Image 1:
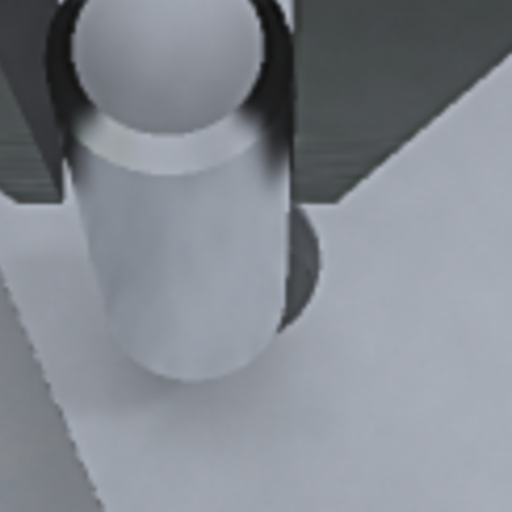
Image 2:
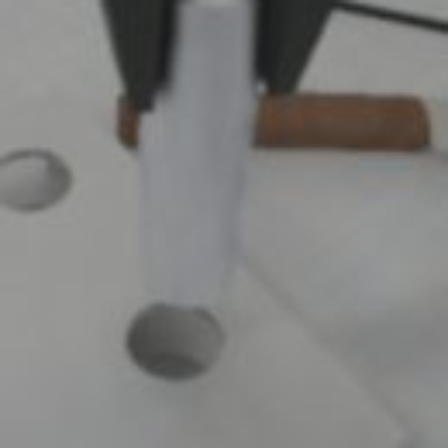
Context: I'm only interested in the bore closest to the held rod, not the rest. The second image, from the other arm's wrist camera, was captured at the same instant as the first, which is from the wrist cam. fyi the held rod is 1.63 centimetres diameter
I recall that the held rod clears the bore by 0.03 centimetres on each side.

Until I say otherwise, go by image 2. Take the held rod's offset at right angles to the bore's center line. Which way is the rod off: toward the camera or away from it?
Away from the camera, 6.7 mm.

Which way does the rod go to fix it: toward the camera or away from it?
Toward the camera, 6.7 mm.

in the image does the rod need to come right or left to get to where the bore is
left

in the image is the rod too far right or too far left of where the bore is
too far right

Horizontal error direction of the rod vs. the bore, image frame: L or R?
R
